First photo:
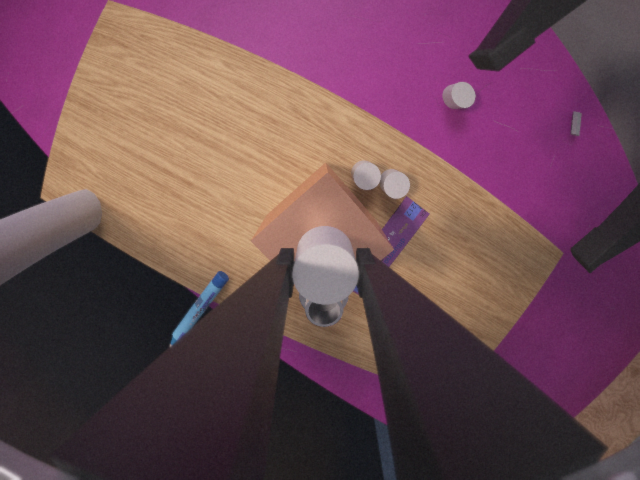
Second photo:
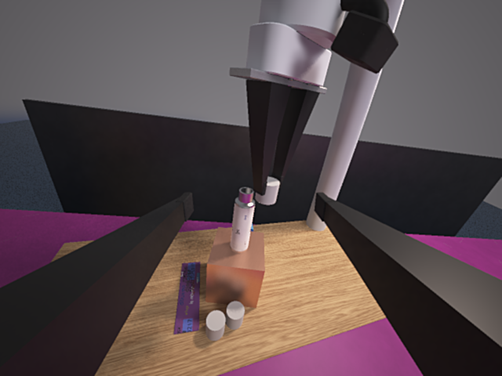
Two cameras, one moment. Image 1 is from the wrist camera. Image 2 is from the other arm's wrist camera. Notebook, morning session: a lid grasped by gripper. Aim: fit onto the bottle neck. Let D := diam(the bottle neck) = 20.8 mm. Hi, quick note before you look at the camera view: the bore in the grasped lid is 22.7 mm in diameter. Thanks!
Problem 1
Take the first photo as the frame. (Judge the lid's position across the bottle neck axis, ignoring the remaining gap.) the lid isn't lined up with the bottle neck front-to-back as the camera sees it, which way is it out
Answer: forward, toward the camera

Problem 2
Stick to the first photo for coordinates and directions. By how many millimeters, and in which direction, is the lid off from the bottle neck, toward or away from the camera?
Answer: 34.8 mm toward the camera

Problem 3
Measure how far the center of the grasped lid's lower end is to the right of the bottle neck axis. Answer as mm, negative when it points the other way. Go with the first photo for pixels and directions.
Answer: +1.1

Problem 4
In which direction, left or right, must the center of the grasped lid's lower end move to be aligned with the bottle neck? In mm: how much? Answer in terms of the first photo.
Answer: Left, 1.1 mm

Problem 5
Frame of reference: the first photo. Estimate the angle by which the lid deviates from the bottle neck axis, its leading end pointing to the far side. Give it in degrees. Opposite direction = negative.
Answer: 0

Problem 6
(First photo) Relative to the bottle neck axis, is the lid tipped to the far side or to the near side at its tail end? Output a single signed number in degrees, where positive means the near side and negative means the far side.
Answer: 0

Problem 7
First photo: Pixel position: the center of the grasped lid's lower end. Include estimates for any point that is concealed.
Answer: (324, 252)

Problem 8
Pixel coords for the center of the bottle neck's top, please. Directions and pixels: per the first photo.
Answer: (324, 311)

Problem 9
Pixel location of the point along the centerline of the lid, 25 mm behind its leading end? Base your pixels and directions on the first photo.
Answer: (325, 273)

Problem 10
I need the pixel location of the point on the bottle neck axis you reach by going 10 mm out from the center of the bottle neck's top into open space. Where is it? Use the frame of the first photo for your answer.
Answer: (324, 321)

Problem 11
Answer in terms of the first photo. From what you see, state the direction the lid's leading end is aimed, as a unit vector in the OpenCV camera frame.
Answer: [0.00, -0.32, 0.95]

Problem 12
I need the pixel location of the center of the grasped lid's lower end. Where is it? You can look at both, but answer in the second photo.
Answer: (265, 199)

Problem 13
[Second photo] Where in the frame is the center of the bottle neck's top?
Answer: (246, 190)

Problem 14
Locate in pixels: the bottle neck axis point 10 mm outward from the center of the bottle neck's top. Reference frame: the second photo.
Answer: (247, 184)

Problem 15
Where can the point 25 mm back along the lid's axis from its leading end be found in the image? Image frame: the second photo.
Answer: (268, 182)

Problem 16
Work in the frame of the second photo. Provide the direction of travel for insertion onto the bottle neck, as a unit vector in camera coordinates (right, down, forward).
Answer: [-0.13, 0.88, 0.45]

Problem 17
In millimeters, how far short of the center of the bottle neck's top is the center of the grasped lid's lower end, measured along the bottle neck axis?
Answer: 2.9 mm

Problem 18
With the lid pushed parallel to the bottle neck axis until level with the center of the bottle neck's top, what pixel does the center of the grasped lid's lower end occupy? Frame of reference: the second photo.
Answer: (265, 201)

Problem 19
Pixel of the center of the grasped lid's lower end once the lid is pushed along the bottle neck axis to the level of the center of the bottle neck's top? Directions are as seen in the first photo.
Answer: (324, 250)
